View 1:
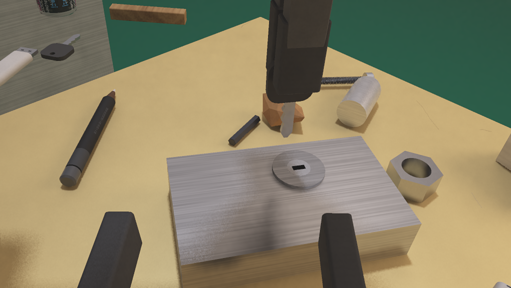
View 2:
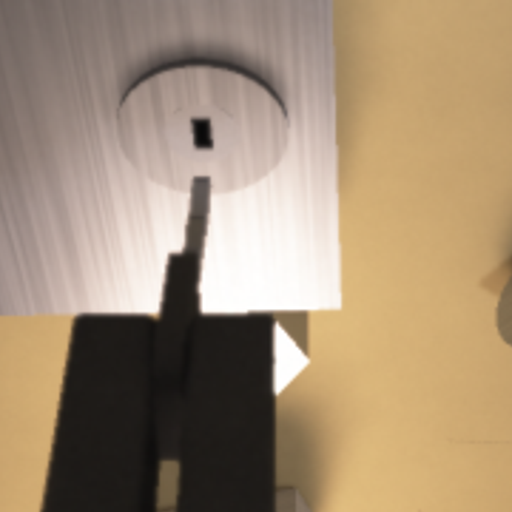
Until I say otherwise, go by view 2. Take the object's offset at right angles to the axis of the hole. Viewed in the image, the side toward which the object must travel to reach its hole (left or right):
Left
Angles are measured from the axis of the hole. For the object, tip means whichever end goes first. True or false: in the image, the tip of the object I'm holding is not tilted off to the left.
True
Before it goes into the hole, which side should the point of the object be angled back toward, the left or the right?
It should be angled back toward the left.
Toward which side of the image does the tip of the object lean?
Right
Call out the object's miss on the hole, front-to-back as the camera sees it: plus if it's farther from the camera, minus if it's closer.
-9.3 mm
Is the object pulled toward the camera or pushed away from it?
pulled
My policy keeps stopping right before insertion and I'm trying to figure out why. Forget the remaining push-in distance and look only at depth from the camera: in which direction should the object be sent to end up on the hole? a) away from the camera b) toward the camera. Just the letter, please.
a
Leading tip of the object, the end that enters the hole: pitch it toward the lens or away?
Toward the lens
